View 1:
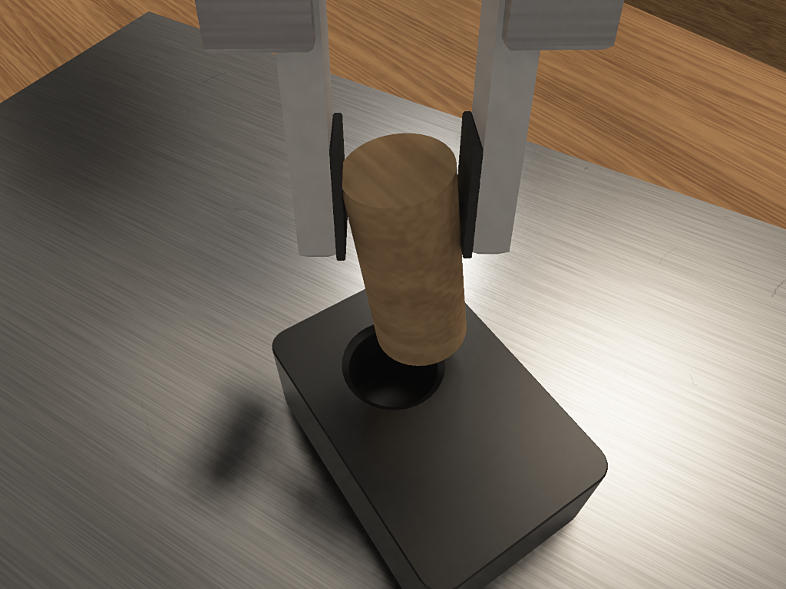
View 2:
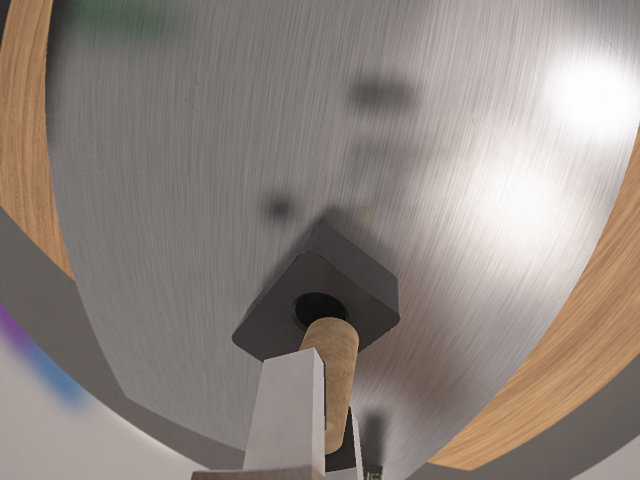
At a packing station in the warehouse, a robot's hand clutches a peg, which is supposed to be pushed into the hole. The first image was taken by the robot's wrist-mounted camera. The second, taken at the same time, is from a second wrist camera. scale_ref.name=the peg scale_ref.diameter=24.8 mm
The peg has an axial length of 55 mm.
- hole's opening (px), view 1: [393, 363]
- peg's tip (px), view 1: [421, 328]
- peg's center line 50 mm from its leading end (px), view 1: [399, 186]
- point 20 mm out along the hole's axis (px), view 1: [394, 322]
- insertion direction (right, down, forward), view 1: [0.00, 0.62, 0.78]
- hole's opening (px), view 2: [319, 316]
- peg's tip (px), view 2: [332, 339]
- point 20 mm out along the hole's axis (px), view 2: [310, 345]
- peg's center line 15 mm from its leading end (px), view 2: [326, 360]
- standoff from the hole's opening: 0.0095 m
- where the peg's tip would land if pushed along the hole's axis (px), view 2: [335, 326]
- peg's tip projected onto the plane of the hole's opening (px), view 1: [419, 346]
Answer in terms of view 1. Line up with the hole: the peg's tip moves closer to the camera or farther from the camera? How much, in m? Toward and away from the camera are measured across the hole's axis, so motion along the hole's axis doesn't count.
closer, 0.0060 m
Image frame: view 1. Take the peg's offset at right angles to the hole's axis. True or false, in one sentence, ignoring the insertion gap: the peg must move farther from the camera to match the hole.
False, it must not move farther from the camera.
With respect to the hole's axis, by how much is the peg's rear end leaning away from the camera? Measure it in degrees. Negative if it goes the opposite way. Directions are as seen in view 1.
2
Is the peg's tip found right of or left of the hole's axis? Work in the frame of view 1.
right
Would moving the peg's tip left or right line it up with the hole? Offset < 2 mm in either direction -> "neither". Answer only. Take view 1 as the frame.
left
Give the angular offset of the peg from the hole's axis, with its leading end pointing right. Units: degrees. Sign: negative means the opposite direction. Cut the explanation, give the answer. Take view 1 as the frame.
8
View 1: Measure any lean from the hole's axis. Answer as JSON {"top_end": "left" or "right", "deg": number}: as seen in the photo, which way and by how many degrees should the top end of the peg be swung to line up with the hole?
{"top_end": "right", "deg": 8}
